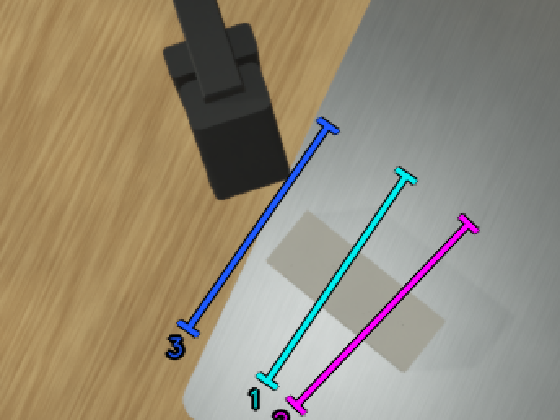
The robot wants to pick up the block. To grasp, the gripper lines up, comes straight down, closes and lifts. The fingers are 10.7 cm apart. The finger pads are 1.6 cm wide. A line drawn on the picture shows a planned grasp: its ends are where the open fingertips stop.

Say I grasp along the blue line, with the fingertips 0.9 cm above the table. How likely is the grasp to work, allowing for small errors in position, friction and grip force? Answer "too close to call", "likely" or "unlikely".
unlikely
